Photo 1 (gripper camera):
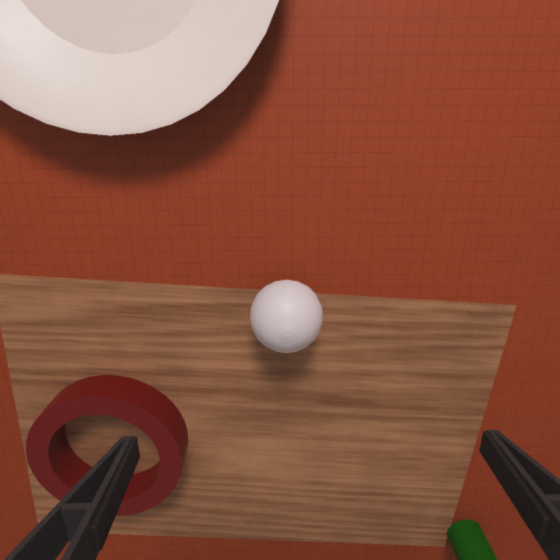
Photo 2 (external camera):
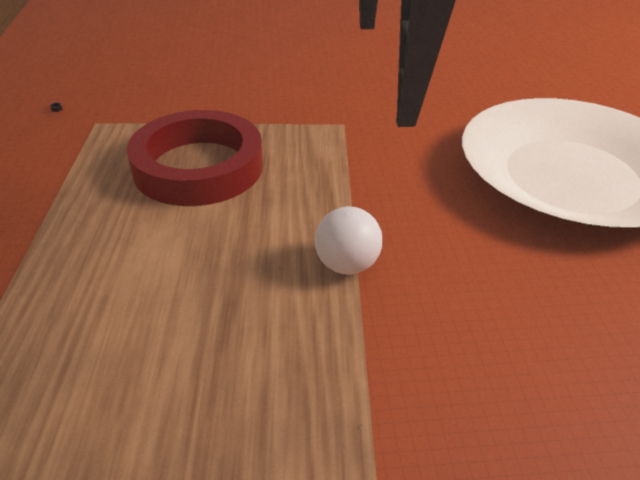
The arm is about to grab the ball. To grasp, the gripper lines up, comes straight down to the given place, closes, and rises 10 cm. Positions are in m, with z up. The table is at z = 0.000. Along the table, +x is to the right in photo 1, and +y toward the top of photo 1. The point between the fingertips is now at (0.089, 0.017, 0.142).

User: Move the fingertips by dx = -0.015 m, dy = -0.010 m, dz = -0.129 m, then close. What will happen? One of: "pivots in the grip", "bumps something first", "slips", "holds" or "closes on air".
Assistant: holds

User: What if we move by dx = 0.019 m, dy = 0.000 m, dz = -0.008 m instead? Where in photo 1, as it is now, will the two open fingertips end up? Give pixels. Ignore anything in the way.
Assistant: (203, 428) and (524, 422)

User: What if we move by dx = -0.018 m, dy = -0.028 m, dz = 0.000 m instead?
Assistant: (94, 512) and (412, 507)
